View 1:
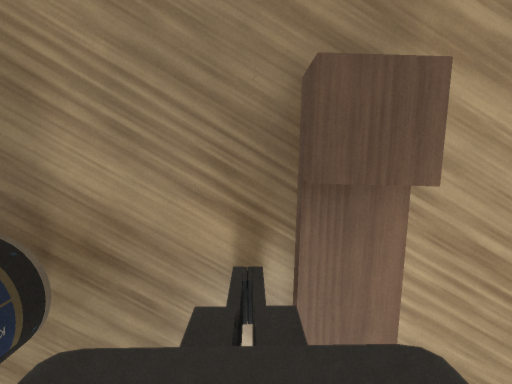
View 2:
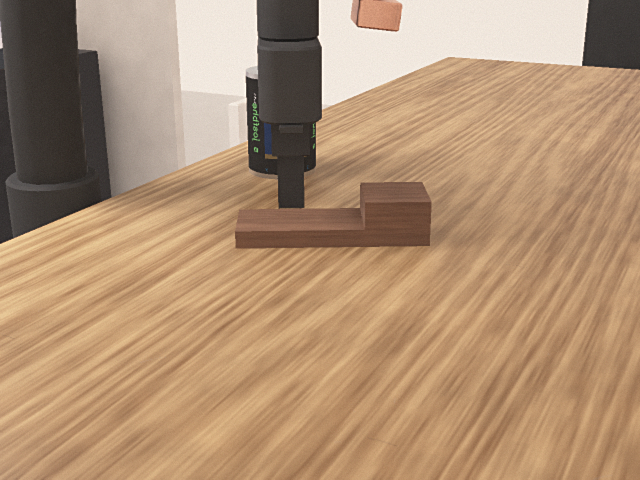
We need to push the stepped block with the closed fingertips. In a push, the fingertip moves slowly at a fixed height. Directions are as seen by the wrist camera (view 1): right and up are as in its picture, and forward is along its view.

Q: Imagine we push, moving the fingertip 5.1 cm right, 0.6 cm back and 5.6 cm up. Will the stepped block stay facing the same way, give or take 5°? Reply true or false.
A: true
